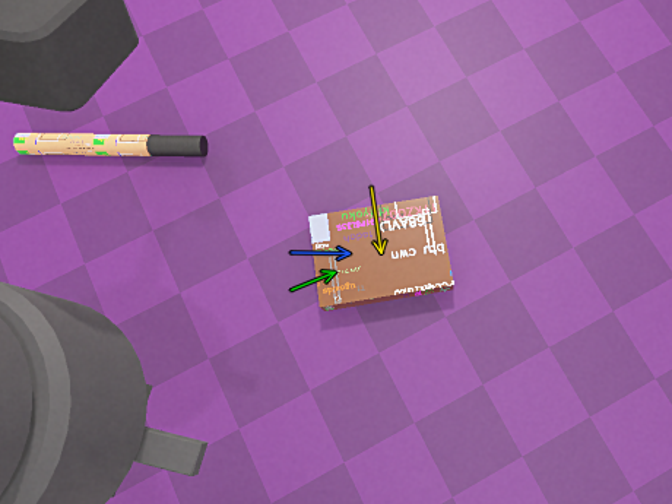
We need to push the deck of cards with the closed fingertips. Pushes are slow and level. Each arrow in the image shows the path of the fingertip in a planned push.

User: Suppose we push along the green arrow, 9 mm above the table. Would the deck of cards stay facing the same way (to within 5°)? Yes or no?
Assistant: Yes
